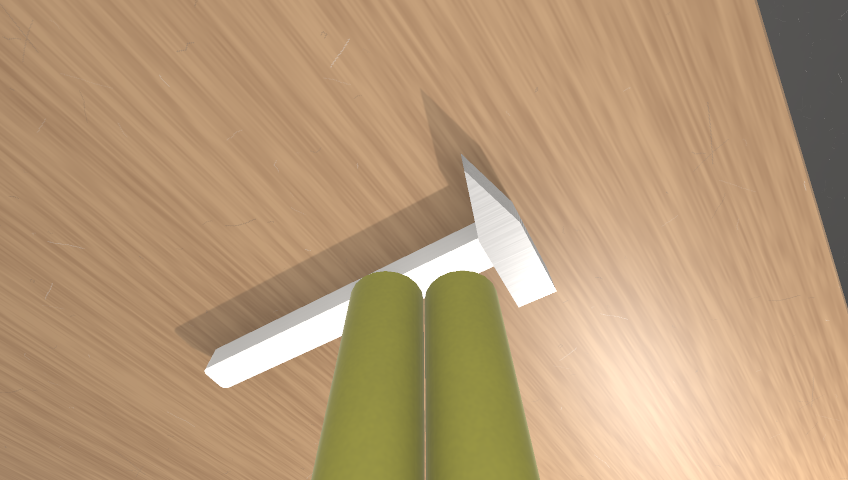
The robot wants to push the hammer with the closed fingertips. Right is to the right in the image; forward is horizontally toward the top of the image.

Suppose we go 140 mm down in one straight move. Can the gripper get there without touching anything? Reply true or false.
true
